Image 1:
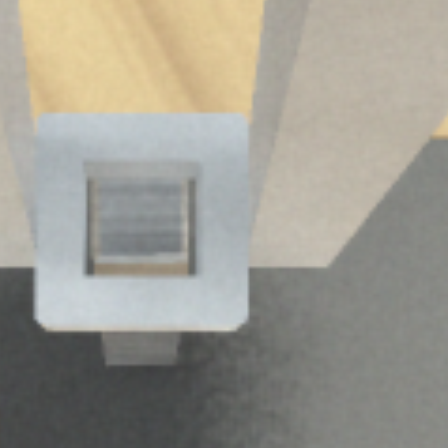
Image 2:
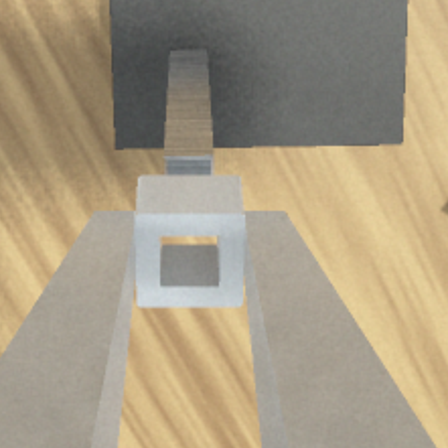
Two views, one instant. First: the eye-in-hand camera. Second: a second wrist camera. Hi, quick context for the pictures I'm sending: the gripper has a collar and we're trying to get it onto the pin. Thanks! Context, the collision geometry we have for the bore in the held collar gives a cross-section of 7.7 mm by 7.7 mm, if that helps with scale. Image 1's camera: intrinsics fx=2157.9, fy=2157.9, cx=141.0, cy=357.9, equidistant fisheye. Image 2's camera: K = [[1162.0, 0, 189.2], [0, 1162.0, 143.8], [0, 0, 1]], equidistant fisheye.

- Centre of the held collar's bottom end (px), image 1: (141, 232)
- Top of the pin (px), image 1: (140, 214)
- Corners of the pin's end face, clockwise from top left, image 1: (98, 175), (180, 173), (182, 254), (99, 255)
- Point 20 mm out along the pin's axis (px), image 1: (140, 156)
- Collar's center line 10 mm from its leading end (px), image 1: (141, 220)
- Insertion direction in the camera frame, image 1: [0.00, 0.13, 0.99]
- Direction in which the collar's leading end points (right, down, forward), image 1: [0.00, 0.02, 1.00]
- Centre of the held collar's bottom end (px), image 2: (189, 219)
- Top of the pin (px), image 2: (189, 180)
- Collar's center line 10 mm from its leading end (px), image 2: (189, 256)
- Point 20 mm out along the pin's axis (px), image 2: (189, 235)
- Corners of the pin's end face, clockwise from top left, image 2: (167, 160), (210, 159), (210, 200), (168, 200)
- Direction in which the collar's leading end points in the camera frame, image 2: [0.00, -0.42, 0.91]
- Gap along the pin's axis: 8 mm
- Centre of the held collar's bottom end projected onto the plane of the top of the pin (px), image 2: (189, 198)
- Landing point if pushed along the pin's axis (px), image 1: (141, 251)

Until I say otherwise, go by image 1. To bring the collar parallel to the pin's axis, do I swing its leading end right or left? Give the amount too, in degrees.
0°

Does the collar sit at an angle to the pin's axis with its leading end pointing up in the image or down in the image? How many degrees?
6° up

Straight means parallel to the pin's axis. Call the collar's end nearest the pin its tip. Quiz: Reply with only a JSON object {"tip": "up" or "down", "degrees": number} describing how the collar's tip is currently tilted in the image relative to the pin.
{"tip": "up", "degrees": 6}

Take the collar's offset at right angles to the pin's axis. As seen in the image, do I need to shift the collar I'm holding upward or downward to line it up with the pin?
upward

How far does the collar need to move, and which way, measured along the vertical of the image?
3 mm toward the top
